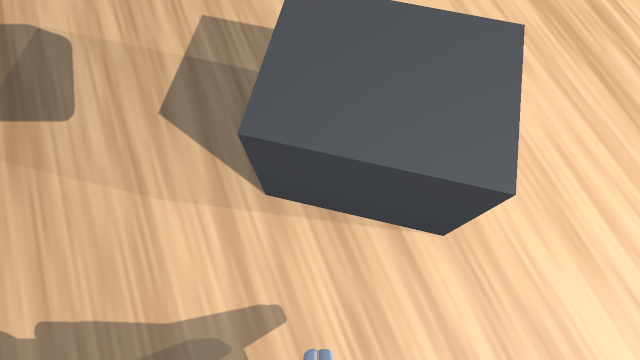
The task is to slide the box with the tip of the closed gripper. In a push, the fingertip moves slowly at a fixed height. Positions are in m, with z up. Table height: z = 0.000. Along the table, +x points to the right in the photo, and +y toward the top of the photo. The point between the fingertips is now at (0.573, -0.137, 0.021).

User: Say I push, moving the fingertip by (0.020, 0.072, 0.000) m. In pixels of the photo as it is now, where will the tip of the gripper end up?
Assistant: (365, 161)

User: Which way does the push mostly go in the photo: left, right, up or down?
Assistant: up

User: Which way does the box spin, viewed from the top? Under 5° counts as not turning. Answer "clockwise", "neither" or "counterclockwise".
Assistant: neither

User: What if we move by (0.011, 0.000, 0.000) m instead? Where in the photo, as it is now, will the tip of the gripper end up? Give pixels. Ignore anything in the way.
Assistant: (351, 354)

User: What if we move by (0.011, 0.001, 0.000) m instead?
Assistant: (349, 352)
